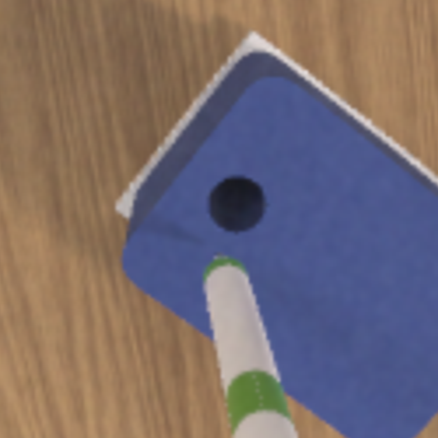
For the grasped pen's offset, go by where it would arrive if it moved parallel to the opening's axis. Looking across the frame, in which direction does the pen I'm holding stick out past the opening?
To the left.

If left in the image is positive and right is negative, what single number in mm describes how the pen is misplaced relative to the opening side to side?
+3.1 mm

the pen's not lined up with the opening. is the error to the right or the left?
to the left

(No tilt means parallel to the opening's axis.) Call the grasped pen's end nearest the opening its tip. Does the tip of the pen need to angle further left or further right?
Further right

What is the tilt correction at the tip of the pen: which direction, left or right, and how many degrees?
Right, 2°

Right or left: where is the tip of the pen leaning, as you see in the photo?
left

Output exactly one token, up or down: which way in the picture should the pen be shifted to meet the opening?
up
